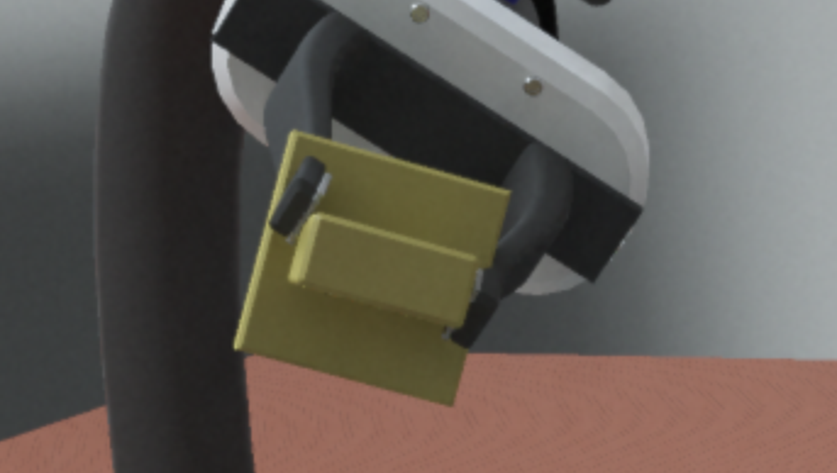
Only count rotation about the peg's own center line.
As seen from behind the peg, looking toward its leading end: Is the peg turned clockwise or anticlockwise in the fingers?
clockwise
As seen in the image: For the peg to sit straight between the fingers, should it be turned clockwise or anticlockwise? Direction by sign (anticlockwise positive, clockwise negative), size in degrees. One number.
-17
